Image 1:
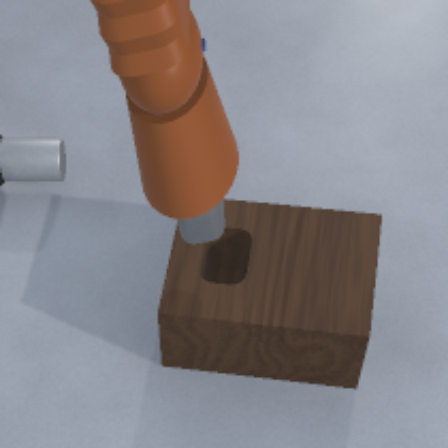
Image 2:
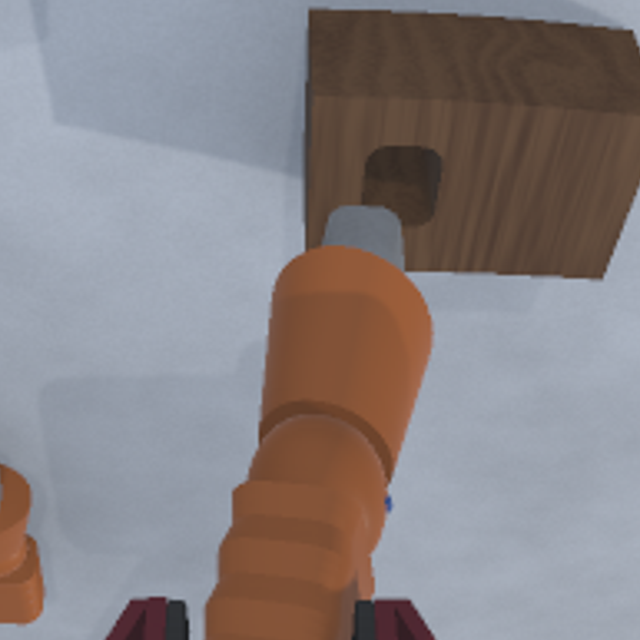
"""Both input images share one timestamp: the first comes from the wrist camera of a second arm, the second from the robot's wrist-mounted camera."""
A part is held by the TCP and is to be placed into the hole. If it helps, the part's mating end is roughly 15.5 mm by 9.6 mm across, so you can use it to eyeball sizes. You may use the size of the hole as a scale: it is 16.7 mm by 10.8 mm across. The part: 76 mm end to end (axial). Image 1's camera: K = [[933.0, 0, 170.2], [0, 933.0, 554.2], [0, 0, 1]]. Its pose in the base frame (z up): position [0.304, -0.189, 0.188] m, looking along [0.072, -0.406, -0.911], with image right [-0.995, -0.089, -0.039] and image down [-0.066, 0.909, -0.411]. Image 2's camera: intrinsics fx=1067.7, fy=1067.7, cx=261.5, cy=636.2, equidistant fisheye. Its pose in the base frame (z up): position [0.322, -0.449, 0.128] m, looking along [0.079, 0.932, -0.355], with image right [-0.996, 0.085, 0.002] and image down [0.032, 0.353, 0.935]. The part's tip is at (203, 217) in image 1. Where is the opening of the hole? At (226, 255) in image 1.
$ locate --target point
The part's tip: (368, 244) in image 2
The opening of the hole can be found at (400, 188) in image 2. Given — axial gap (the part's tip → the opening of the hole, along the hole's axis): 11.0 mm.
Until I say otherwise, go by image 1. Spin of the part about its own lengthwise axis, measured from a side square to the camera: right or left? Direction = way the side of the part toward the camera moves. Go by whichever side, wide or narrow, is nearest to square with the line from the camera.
Left

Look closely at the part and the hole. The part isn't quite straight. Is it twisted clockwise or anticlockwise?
anticlockwise

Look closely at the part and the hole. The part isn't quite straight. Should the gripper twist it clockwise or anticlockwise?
clockwise

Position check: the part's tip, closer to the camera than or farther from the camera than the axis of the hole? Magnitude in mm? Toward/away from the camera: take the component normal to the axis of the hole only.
0.8 mm farther

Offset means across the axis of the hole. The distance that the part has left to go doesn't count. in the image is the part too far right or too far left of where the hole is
too far left

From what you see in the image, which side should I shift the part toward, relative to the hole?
The right

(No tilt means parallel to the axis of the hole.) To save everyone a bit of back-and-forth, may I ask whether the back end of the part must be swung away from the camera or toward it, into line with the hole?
Toward

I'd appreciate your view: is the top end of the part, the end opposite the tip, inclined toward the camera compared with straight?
No

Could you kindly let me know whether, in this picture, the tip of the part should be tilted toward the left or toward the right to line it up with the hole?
The tip should be tilted toward the left.

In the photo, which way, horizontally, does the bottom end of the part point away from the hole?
Right
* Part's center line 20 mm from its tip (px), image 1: (183, 142)
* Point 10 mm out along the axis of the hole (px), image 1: (227, 223)
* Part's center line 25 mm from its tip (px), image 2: (338, 393)
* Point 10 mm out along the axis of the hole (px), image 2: (406, 240)
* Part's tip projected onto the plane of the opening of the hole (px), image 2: (363, 187)
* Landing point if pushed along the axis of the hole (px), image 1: (203, 252)

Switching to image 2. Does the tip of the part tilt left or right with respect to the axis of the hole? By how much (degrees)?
11° right

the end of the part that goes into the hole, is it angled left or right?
right
